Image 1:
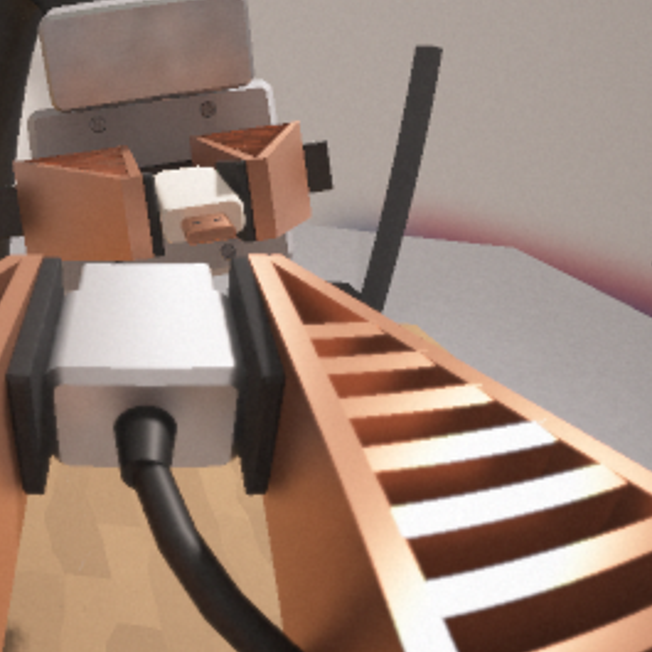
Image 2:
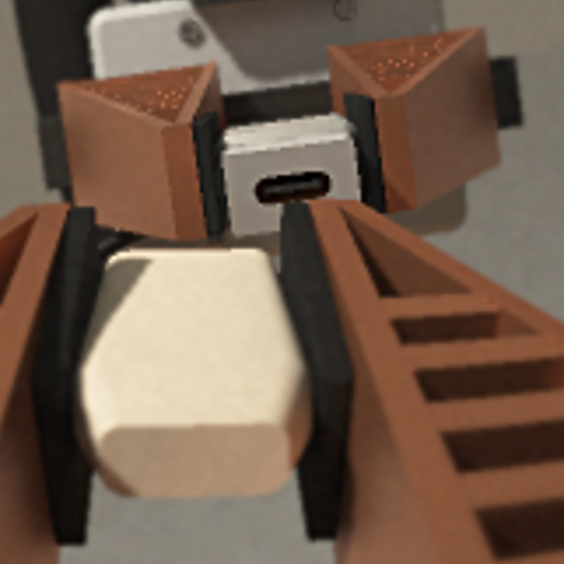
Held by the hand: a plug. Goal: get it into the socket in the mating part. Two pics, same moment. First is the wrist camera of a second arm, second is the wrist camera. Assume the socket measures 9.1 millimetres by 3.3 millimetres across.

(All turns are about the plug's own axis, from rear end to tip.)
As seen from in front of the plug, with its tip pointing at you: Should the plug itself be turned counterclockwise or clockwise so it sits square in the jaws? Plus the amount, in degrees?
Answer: 0 deg
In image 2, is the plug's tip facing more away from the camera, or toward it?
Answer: Away
